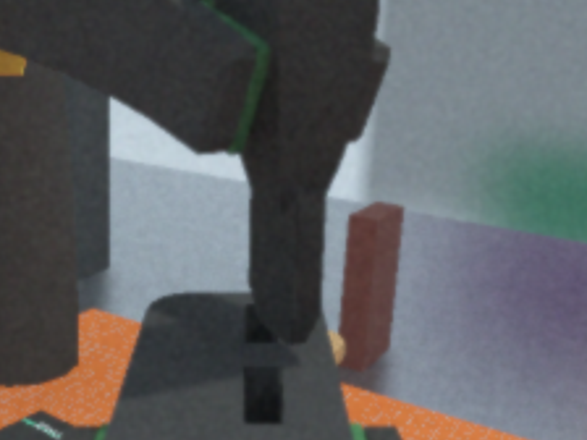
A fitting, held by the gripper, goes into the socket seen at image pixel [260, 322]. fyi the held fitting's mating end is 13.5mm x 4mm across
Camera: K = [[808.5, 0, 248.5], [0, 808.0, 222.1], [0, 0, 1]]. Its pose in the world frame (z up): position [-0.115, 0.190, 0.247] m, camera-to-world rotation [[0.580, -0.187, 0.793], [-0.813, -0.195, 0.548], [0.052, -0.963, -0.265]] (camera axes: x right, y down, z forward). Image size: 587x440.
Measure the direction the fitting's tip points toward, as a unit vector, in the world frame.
[0.03, -0.02, -1.00]

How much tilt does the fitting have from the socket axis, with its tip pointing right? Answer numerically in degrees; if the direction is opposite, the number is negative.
-1

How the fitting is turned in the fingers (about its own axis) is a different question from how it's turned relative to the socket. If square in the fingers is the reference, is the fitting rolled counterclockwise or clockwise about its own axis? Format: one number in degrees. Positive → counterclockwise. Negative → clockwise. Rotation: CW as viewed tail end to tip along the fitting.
-15

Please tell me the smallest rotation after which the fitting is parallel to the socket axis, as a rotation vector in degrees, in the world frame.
[-1, 0, 0]

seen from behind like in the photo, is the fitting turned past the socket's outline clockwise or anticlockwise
anticlockwise

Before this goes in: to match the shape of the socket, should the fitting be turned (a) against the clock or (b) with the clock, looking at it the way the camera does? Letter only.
b

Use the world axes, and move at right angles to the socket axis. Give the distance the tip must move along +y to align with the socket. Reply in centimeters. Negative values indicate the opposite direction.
+0.68

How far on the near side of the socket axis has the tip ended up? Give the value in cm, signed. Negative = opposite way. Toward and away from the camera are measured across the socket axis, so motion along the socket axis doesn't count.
+0.80

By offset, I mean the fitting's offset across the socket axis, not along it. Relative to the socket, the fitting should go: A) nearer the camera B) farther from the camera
B

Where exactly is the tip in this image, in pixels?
(281, 331)

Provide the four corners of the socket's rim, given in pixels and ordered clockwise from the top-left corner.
(245, 304), (275, 304), (278, 343), (244, 343)

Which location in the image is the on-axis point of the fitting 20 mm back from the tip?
(286, 182)

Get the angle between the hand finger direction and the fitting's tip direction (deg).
71°

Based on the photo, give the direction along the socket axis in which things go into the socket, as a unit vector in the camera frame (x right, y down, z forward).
[0.00, 0.96, 0.27]

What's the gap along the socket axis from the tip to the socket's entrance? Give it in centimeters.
0.21 cm

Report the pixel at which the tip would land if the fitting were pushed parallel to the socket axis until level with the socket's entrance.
(281, 346)
